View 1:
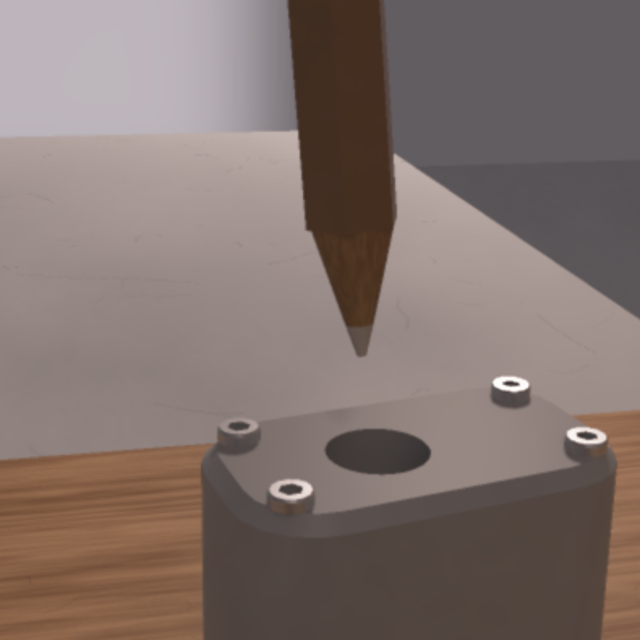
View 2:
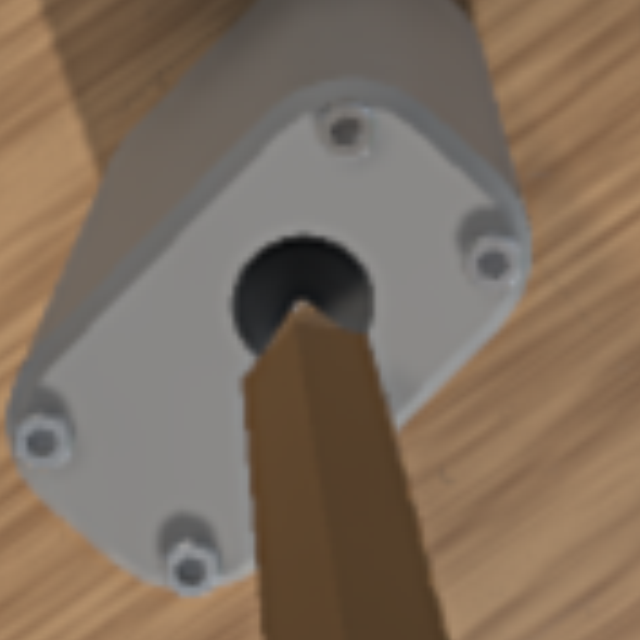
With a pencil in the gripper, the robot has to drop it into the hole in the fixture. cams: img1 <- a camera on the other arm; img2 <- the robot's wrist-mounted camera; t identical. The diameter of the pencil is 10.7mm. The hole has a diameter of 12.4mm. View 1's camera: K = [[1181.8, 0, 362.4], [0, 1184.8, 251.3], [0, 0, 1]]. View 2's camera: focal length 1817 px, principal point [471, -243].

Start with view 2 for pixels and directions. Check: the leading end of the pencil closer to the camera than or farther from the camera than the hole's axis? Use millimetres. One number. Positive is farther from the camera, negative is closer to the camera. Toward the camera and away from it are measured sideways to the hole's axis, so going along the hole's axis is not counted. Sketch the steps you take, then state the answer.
View 2: leading end at [301, 308], hole at [303, 304]
View 1: leading end at [361, 355], hole at [377, 450]
Let g be the gap along the axis, d the offset away from view 2's camera, and s the offset to the right in view 2
s ≈ -0.1 mm
In view 2 it looks 0.3 mm out along the axis: 0.38 g + 0.93 d = 0.3
In view 1 it looks 10.2 mm out along the axis: 0.9 g + 0.39 d + 0.18 s = 10.2
Solving: g = 13.6 mm, d = -5.2 mm
Answer: -5.2
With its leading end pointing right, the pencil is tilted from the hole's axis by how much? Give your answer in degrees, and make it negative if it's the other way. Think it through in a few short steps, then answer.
Leading end at [301, 308]
30 mm back along its center line: [333, 495]
If it were straight, that would be at [285, 500]
The difference has a component of 47.5 px right
At about 16.21 px/mm, that's 47.5 / 16.21 = 2.9 mm
Its rear end leans asin(2.9 / 30) = 6° that way, so its leading end points left
Answer: -6
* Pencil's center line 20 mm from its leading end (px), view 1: [348, 175]
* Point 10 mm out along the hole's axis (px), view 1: [380, 370]
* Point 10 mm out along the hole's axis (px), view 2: [299, 353]
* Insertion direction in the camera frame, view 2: [-0.06, -0.09, 0.99]
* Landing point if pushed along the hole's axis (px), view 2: [306, 245]
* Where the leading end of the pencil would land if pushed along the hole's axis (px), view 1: [358, 468]
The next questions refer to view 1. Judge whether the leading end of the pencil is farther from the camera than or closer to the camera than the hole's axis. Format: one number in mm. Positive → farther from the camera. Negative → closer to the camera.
-4.7
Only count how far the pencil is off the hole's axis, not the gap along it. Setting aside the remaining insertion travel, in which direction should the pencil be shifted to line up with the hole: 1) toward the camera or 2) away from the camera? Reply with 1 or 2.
2
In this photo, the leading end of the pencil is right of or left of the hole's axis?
Left
